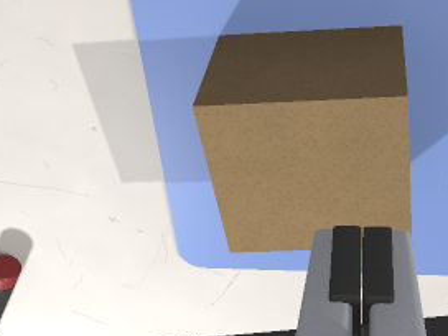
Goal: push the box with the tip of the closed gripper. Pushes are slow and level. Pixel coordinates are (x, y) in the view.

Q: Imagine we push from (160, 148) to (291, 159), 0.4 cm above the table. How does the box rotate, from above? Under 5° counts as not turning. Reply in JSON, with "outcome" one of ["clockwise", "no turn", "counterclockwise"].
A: {"outcome": "counterclockwise"}
